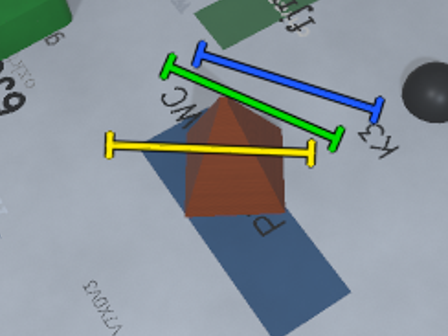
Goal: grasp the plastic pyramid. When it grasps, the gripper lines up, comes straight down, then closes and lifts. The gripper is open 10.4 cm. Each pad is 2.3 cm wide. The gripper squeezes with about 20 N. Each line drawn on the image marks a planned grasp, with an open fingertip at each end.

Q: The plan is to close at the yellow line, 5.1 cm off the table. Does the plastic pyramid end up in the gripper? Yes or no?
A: Yes
